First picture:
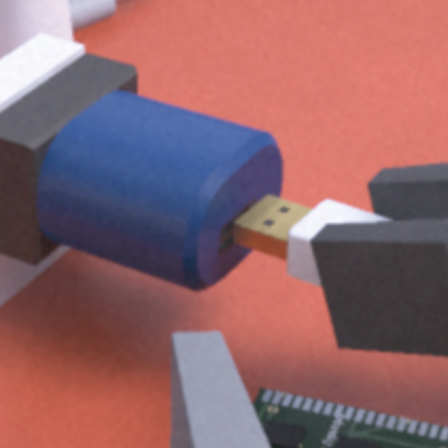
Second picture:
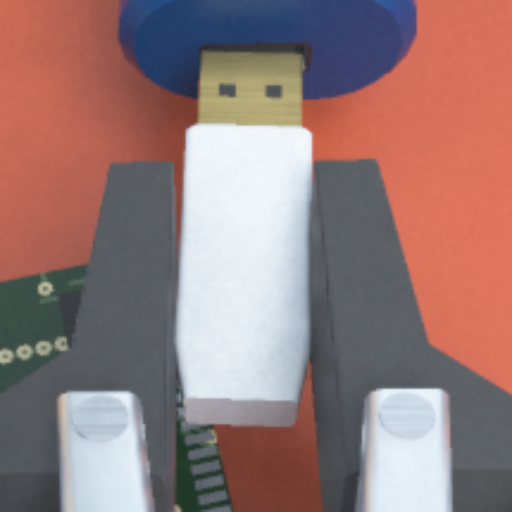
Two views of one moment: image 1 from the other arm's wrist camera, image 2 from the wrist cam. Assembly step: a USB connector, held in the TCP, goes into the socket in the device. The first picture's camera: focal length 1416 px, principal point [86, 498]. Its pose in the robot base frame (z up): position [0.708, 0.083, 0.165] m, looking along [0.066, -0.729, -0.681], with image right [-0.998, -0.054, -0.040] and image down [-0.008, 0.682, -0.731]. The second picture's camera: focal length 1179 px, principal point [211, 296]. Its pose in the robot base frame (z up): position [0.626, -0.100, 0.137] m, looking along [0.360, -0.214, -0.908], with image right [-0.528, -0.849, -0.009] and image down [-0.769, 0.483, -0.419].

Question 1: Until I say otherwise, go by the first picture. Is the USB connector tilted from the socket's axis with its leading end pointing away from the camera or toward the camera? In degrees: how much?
away, 3°

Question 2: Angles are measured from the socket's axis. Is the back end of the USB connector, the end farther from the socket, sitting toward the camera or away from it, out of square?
Toward the camera

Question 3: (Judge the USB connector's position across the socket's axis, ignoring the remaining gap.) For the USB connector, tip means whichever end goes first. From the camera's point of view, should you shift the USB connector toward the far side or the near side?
The far side

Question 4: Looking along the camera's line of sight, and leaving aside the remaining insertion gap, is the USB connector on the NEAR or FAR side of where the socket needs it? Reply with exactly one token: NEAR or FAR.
NEAR

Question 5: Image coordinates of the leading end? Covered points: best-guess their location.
[250, 218]

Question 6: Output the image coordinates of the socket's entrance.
[237, 226]

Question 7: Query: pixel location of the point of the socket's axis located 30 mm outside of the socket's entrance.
[382, 273]

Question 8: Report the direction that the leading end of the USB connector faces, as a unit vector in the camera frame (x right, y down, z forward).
[-0.79, -0.38, 0.47]

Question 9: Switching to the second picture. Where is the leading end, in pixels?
[251, 62]

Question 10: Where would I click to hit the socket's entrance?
[255, 58]

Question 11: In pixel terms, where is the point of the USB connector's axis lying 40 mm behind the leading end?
[241, 372]

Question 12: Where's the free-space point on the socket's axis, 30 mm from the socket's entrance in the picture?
[261, 277]

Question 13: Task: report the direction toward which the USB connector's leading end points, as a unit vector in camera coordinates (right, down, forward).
[0.04, -0.90, 0.43]

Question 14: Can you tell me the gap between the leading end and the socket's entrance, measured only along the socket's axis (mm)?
2.9 mm

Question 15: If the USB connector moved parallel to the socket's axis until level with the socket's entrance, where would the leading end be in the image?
[250, 43]

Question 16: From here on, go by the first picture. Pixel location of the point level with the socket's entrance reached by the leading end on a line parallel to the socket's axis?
[236, 213]

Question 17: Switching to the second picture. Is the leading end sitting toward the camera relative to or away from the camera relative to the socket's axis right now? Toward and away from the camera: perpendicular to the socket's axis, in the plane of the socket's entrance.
toward

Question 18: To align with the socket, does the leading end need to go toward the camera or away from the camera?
away
